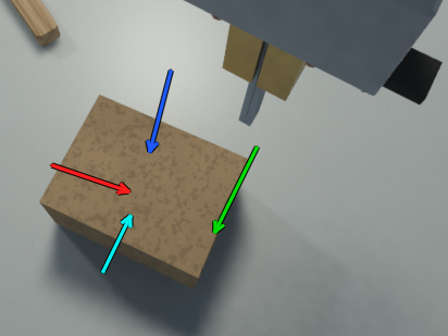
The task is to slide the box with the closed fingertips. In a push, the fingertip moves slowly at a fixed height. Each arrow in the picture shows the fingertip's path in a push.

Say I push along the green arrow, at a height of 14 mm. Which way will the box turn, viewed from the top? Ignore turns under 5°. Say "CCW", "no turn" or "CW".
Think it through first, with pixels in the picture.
The push goes from (256, 147) to (215, 231).
In the picture, it goes mostly down.
The center of mass is at (147, 192). Projected to the push's height, it's at (147, 198).
The push's line passes right of the center of mass.
Pushing down, right of the center of mass, turns it clockwise.
Answer: CW
